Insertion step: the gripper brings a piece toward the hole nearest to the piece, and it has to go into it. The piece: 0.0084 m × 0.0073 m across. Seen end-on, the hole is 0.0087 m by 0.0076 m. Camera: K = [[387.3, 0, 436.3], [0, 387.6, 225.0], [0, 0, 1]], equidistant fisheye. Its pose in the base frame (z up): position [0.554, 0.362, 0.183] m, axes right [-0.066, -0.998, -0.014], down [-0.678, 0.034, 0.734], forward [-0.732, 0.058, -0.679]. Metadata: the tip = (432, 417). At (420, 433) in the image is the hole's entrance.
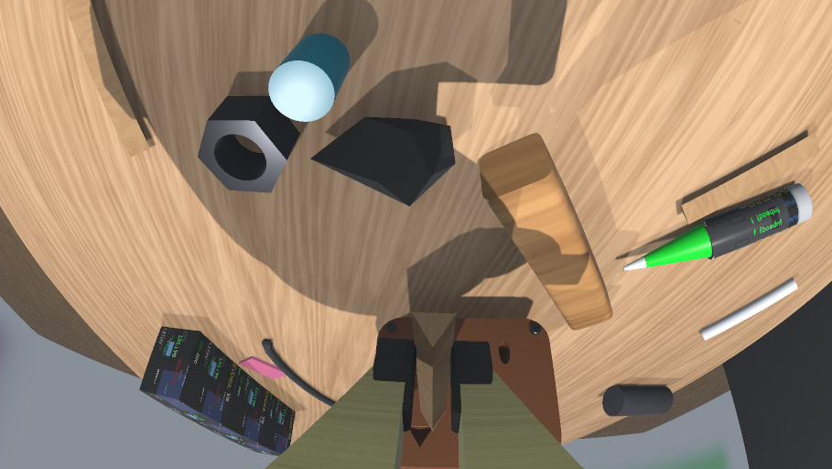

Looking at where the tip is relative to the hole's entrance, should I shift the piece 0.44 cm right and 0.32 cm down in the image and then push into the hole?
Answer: Not yet. That move goes the wrong way. Move the piece 0.44 cm left and 0.32 cm down in the image. Then slide it straight in.

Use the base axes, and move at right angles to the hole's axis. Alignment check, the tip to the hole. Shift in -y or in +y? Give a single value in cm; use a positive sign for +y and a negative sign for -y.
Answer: 0.43

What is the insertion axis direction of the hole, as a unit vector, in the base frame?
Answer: [-1.00, 0.08, 0.00]

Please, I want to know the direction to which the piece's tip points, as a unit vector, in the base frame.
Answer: [-1.00, 0.08, 0.02]

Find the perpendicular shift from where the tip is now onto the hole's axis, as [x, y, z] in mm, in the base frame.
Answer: [0.4, 4.3, 3.3]

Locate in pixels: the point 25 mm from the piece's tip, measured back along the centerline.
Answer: (433, 394)

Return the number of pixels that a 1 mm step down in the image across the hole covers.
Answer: 2.7

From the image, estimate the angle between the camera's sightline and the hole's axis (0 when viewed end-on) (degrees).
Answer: 12

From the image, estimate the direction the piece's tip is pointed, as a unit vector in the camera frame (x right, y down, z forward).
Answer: [-0.01, 0.69, 0.72]

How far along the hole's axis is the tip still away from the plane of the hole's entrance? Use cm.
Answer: Unclear when looking along the axis: about 0.40 to 1.90 cm. A side view would help.

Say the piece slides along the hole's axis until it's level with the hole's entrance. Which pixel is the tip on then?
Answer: (432, 424)

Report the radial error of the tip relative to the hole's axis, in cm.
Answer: 0.54
